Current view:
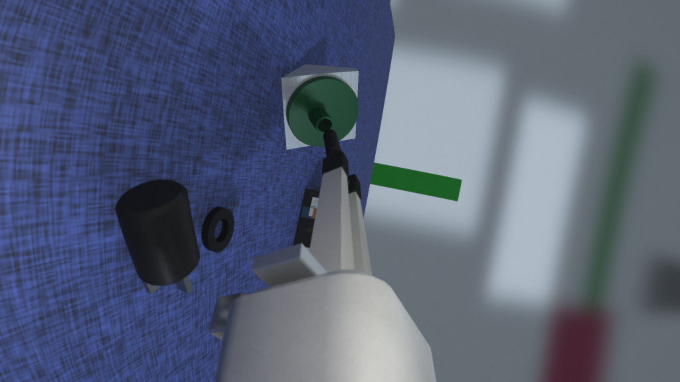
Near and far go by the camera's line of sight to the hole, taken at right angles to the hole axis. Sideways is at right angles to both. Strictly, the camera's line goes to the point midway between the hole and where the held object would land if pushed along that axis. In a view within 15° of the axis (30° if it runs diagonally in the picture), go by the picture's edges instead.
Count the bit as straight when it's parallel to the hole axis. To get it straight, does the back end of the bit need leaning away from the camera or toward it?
Away from the camera
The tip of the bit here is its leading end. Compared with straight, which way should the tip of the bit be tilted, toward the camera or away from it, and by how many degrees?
Toward the camera, 11°
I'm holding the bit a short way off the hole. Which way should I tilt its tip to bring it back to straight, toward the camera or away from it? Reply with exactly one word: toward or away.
toward
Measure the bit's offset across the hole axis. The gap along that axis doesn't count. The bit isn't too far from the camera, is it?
Yes, it is.
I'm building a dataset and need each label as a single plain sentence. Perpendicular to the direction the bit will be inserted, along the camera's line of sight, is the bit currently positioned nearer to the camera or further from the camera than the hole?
It is positioned further from the camera.
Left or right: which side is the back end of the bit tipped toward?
Left
